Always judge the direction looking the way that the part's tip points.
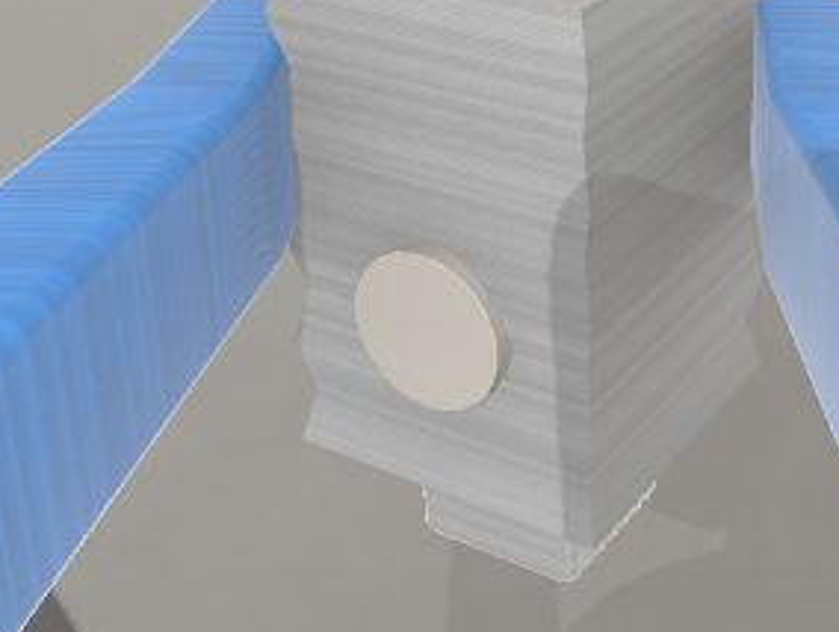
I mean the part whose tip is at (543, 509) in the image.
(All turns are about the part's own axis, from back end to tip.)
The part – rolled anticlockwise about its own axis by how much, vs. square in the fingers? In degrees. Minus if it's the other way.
-29
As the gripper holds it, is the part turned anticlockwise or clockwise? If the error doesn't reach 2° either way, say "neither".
clockwise
